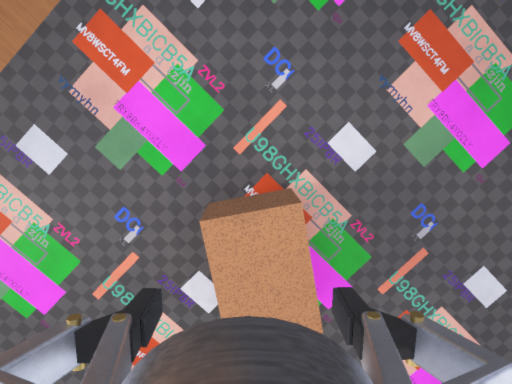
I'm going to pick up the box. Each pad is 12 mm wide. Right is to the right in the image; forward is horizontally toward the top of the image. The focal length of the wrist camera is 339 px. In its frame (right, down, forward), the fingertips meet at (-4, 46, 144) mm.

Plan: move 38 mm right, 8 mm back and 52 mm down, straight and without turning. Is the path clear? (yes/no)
yes

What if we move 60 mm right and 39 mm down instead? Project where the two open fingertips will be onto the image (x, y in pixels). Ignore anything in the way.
(292, 263) and (424, 262)

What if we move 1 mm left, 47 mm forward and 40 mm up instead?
(115, 215) and (369, 215)

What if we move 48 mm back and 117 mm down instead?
(202, 284) and (293, 283)

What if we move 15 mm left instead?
(125, 301) and (296, 299)

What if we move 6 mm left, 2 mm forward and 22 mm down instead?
(161, 274) and (309, 273)

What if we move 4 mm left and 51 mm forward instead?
(145, 181) and (326, 181)

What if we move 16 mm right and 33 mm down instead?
(209, 268) and (347, 268)
